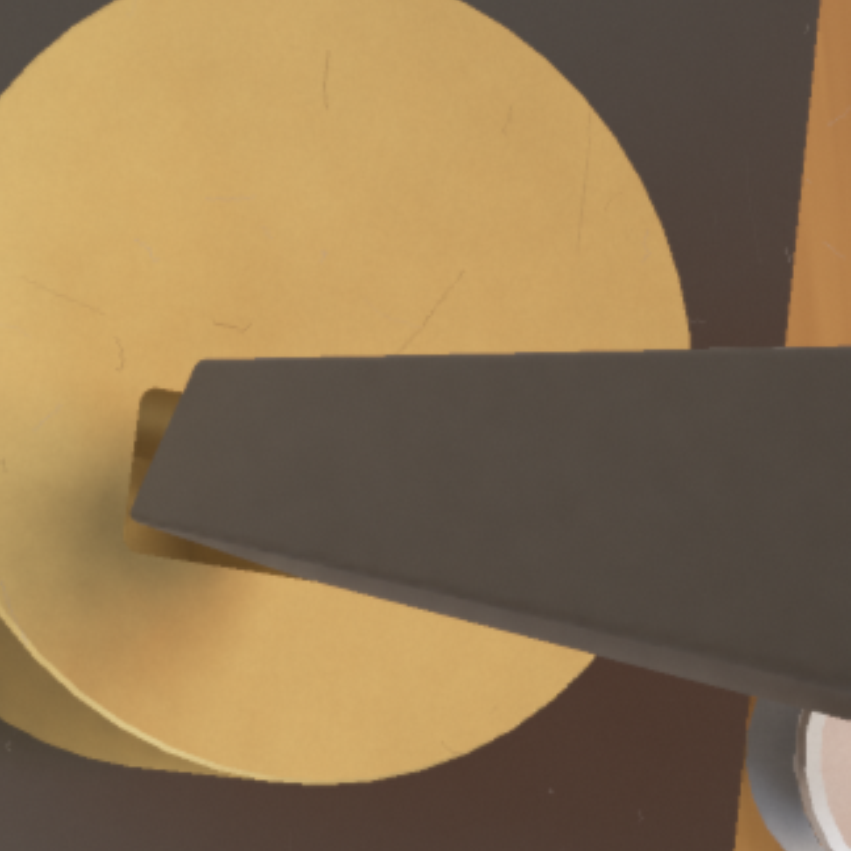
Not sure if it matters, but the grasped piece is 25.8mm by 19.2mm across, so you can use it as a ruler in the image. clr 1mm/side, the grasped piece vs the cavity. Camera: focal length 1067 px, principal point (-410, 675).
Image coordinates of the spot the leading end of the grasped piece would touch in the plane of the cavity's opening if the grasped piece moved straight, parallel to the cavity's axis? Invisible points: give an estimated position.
(201, 488)

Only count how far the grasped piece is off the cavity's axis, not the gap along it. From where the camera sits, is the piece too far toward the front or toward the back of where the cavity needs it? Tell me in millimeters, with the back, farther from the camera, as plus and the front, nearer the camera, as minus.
-4.5 mm

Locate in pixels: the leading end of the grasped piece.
(255, 472)

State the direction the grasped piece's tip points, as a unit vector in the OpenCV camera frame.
[-0.07, -0.27, 0.96]

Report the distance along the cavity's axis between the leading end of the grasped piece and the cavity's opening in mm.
9.6 mm

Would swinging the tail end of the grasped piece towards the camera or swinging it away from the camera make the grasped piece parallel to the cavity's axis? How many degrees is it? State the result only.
Away, 6°

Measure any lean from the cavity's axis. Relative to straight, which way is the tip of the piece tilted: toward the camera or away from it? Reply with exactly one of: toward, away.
away

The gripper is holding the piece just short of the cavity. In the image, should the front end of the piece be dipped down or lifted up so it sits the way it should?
down

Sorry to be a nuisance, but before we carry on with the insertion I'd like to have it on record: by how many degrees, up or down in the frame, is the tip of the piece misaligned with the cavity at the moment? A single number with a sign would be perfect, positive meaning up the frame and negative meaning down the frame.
+16°

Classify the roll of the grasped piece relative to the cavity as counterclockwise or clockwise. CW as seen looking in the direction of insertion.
Clockwise

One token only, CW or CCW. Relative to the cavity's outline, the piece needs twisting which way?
CCW

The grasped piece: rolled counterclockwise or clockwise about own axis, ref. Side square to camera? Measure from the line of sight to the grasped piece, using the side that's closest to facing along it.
Clockwise

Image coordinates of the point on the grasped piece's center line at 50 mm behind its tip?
(716, 534)

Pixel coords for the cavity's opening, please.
(234, 485)
